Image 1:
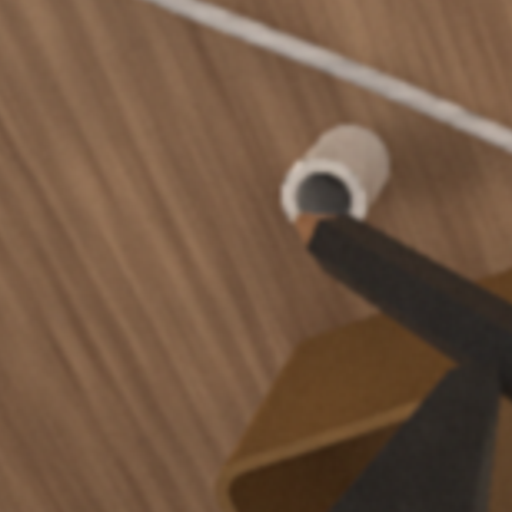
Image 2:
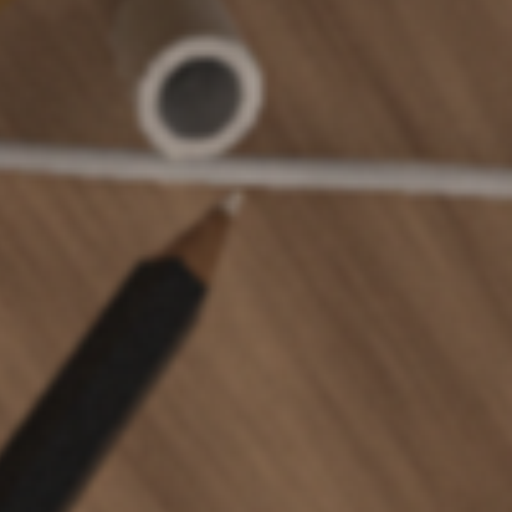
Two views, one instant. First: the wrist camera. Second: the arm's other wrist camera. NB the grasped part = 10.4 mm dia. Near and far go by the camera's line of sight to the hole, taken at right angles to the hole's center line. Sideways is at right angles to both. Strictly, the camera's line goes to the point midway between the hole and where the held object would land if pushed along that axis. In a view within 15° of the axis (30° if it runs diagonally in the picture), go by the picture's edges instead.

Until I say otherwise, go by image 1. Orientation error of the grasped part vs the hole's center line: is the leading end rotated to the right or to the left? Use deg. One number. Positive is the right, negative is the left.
-31
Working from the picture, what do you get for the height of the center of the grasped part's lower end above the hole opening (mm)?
25 mm
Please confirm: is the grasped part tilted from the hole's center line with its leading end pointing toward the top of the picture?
No
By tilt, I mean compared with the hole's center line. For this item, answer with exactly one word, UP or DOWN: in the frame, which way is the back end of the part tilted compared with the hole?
UP
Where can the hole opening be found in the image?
x=323, y=199
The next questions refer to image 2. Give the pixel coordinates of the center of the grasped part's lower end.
x=236, y=193
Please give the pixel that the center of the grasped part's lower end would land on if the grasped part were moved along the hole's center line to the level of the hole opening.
x=205, y=126
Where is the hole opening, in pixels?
x=199, y=99
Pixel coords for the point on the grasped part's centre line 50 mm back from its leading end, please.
x=69, y=433
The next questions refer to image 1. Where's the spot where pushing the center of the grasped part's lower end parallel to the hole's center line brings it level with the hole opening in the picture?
x=322, y=180
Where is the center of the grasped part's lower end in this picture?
x=293, y=215
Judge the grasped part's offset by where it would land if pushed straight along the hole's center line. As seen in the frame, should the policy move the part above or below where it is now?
Below
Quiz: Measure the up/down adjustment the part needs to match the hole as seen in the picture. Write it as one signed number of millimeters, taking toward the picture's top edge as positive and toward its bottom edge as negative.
-4 mm
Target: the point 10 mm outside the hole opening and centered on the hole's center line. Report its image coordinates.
x=313, y=213
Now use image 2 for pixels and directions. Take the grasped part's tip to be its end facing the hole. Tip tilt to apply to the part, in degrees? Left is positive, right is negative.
+31°
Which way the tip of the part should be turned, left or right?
It should be turned to the left.
